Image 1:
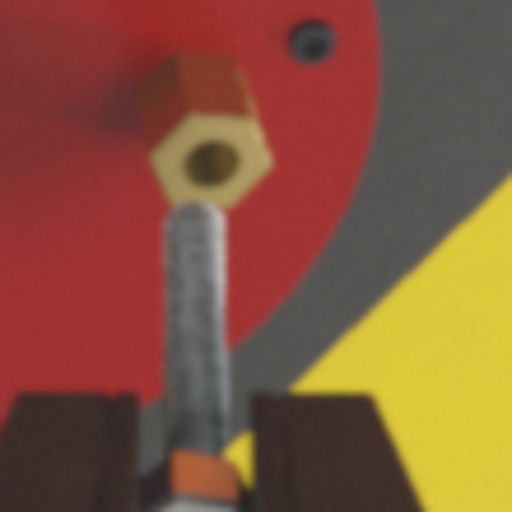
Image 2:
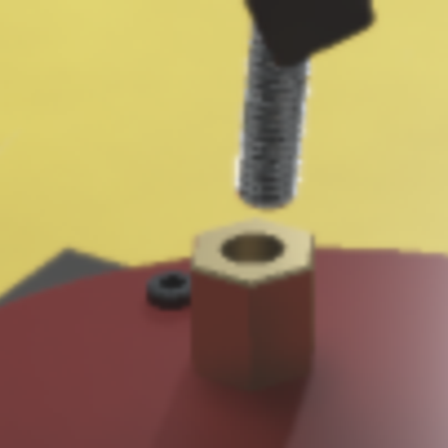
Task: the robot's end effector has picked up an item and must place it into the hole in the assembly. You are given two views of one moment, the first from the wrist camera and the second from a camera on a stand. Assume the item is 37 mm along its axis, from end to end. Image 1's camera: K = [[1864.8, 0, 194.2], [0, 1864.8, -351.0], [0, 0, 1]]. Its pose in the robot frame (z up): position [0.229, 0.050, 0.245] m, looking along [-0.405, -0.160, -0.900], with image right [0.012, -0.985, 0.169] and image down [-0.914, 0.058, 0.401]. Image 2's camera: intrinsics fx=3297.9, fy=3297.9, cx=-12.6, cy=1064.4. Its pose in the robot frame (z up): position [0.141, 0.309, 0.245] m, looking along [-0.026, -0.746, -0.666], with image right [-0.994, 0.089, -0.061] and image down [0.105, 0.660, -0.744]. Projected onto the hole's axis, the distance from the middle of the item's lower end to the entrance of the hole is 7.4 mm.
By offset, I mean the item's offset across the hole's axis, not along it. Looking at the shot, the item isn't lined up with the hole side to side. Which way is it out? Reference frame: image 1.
Left

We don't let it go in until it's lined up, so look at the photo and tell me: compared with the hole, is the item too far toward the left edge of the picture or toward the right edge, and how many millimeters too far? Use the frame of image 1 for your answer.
Toward the left edge, 3.2 mm

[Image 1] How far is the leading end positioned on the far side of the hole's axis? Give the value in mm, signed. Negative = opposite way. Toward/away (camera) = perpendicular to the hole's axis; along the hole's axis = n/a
0.2

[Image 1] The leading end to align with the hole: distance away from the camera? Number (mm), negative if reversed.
-0.2

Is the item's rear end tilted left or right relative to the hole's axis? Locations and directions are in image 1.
left
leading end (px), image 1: (194, 220)
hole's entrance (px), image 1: (211, 164)
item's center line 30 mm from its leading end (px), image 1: (194, 468)
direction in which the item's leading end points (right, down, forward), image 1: [0.00, -0.46, 0.89]
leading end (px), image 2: (265, 193)
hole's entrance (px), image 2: (252, 248)
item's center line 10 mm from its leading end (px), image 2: (274, 103)
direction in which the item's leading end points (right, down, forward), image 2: [-0.02, 0.63, 0.78]
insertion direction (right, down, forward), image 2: [0.06, 0.74, 0.67]
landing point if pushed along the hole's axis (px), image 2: (266, 263)
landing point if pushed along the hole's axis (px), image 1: (182, 173)
